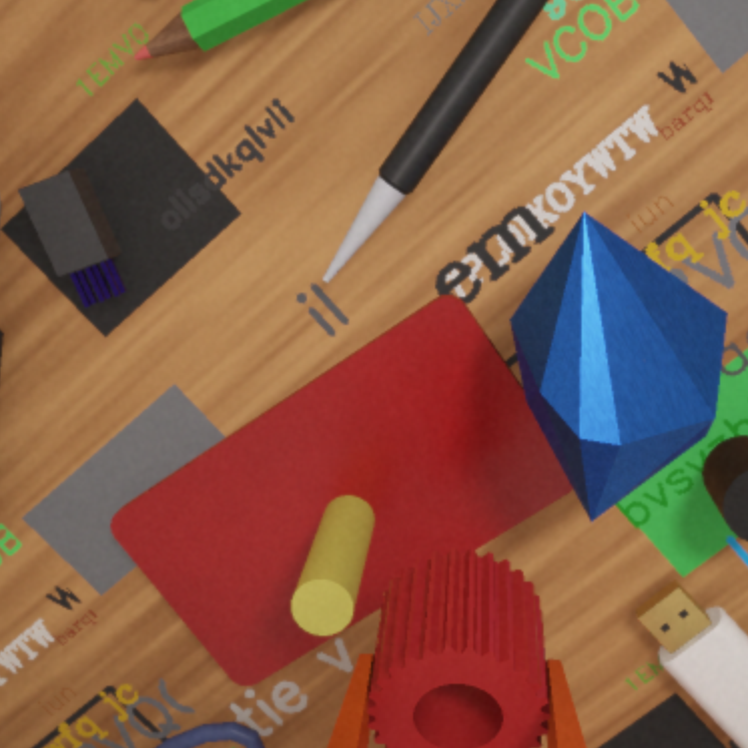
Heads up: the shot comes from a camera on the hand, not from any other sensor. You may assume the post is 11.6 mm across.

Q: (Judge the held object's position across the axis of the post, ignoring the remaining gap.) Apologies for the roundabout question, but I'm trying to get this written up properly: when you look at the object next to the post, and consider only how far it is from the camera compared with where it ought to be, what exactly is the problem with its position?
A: It's too close to the camera
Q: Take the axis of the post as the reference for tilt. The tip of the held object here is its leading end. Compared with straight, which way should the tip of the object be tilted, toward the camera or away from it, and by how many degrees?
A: Away from the camera, 11°
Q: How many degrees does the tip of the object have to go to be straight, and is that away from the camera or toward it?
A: 11°, away from the camera
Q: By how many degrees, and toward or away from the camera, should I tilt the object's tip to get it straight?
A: 11 degrees, away from the camera.
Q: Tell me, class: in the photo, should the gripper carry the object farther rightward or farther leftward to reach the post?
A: It should carry it farther leftward.
